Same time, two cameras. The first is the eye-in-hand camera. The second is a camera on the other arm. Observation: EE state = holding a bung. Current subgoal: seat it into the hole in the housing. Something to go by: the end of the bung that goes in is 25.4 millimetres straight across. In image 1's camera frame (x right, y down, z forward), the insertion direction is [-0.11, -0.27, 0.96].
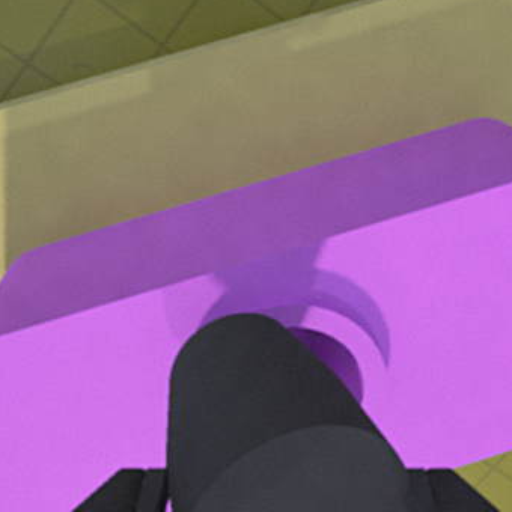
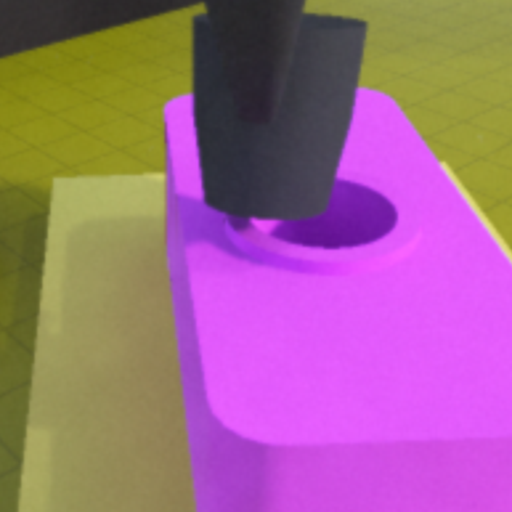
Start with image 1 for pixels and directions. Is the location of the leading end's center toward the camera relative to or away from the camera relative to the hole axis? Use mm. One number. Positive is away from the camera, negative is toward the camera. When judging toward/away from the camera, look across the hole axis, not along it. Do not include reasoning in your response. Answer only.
-9.9

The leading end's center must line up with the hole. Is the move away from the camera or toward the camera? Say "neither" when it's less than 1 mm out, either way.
away

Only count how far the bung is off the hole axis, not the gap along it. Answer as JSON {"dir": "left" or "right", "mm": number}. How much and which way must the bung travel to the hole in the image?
{"dir": "right", "mm": 7.8}

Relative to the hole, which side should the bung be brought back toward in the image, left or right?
Right

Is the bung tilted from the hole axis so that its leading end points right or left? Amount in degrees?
left, 12°

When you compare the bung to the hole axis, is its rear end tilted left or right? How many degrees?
right, 12°

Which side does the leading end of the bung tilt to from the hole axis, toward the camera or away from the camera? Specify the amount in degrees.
toward, 1°
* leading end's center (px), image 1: (236, 372)
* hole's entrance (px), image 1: (287, 395)
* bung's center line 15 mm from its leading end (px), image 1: (263, 440)
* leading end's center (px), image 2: (264, 201)
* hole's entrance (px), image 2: (321, 210)
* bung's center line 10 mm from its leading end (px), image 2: (269, 142)
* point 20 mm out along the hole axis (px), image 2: (330, 103)
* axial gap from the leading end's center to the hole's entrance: 5.4 mm
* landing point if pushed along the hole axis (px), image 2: (263, 229)
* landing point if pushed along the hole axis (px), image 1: (234, 351)
